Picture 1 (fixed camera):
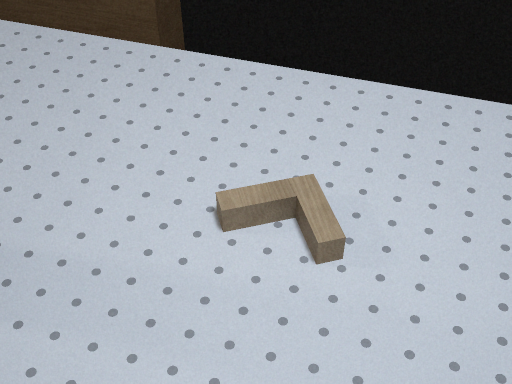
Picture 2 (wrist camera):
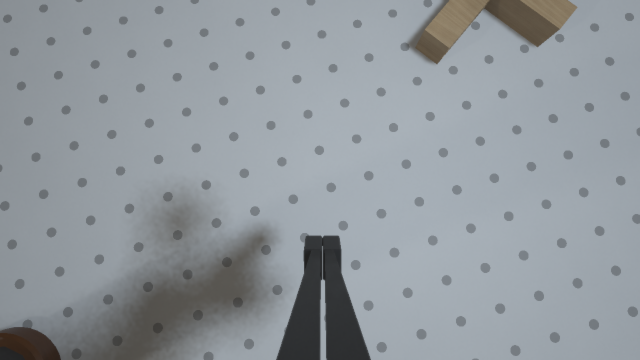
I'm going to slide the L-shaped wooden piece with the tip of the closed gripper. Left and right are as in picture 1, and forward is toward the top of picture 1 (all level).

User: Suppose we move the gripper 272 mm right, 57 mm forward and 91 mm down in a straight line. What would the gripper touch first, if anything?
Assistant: Nothing
